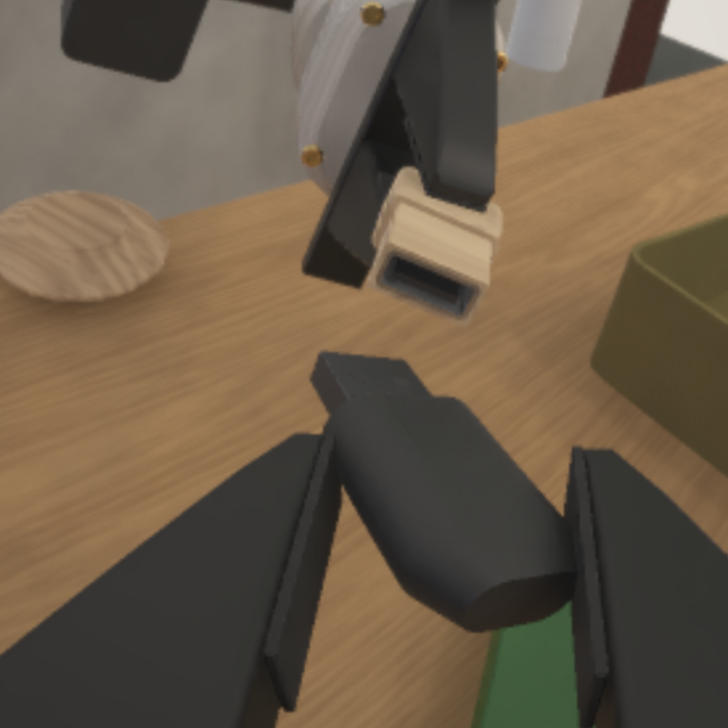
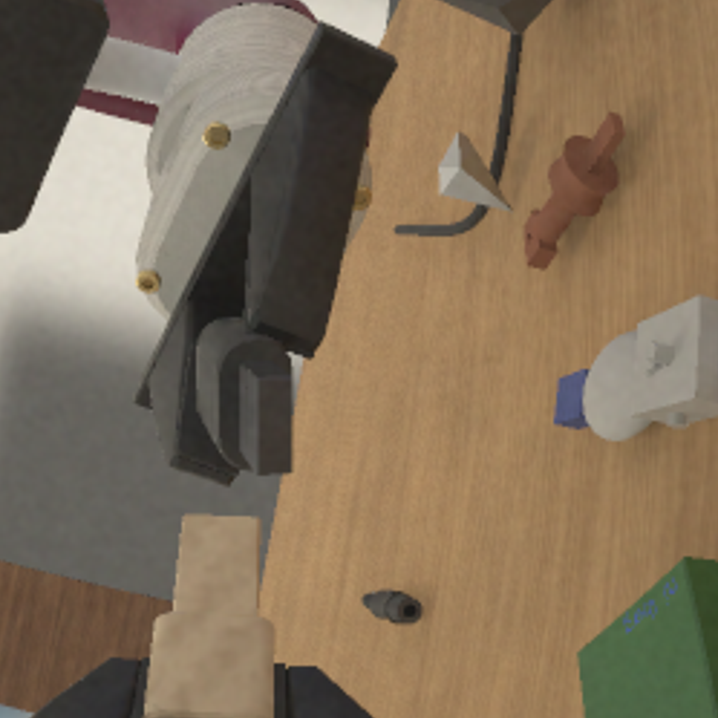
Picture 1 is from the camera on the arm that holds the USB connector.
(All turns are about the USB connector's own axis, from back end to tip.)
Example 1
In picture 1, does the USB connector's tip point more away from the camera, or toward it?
Away

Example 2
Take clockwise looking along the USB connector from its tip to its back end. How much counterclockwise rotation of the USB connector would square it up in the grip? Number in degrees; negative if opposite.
-22

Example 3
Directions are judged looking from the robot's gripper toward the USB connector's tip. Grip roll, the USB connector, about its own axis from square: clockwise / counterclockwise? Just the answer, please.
Clockwise

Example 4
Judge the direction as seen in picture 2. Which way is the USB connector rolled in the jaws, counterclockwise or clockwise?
Counterclockwise

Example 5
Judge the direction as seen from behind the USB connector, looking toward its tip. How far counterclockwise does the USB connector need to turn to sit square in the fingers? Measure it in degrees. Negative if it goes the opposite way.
+22
